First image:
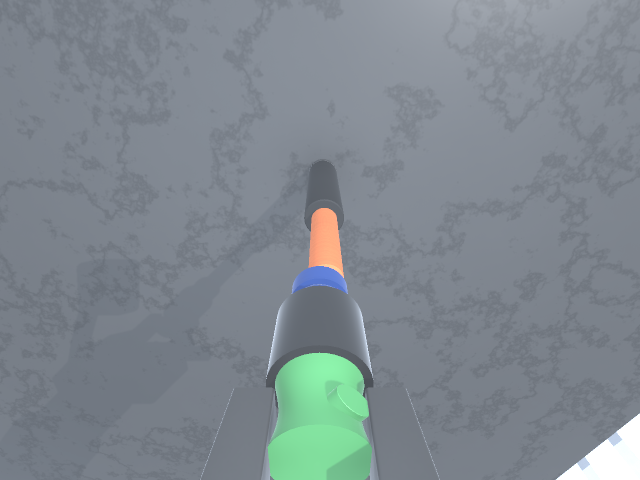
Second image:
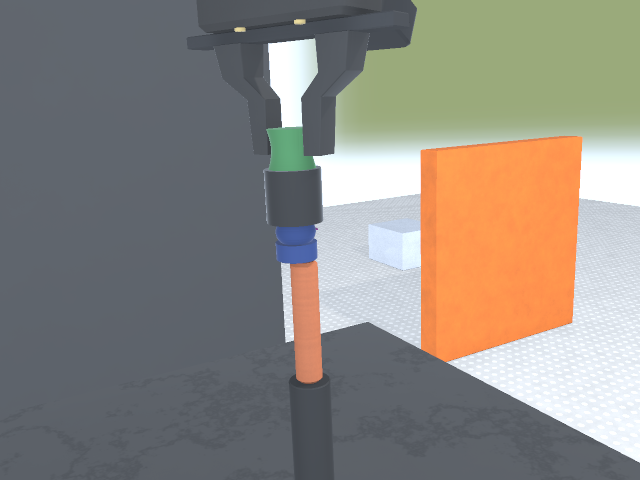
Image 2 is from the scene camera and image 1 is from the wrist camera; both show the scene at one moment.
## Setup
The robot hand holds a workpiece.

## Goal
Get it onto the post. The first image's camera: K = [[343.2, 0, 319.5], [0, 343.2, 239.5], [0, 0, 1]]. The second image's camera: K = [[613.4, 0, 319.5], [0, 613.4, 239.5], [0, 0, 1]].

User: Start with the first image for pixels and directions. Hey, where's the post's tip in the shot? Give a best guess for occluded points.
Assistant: (326, 282)

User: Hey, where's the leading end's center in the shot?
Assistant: (319, 289)

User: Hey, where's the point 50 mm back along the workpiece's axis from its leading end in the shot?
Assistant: (319, 405)

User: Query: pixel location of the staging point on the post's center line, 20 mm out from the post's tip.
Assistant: (327, 316)

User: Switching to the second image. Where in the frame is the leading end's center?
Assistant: (297, 258)

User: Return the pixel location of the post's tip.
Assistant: (303, 260)

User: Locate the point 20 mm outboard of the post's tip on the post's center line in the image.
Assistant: (301, 221)

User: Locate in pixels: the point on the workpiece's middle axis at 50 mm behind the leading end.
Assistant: (291, 156)

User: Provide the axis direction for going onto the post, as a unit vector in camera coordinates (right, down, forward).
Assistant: [0.04, 0.97, 0.23]

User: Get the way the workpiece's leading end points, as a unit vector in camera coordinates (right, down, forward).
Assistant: [0.04, 0.97, 0.23]

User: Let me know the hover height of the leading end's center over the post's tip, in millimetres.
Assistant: 1.4 mm

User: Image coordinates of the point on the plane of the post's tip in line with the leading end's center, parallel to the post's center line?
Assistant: (297, 261)

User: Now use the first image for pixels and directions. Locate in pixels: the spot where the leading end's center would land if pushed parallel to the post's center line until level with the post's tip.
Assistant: (319, 287)

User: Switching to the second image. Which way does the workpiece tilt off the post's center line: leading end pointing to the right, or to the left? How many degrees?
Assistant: 0.0°

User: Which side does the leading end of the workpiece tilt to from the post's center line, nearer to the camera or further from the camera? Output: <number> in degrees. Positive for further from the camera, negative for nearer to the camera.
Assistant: 0.0

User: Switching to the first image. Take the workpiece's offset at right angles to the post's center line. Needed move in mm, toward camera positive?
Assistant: 2.1 mm

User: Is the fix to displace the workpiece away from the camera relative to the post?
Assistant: No
